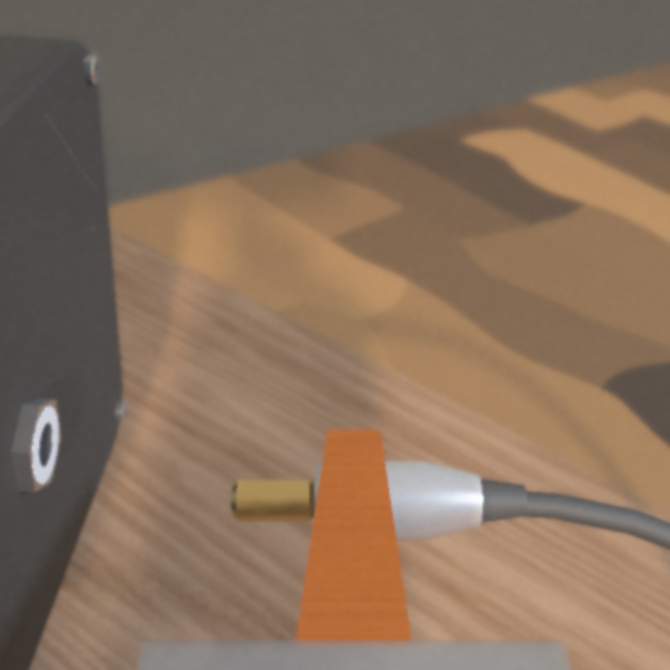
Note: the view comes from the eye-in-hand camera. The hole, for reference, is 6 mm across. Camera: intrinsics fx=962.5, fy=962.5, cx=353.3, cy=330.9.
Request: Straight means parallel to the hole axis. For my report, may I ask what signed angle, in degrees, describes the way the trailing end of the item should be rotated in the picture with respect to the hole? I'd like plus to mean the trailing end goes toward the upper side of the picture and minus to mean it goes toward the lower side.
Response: -4°
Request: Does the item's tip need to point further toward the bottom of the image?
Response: No
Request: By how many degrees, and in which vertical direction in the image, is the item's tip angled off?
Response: 4° down
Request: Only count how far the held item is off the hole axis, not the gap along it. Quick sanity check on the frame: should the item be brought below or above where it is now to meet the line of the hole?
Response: Above
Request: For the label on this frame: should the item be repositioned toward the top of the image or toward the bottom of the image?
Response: Top
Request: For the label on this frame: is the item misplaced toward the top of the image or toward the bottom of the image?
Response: Bottom
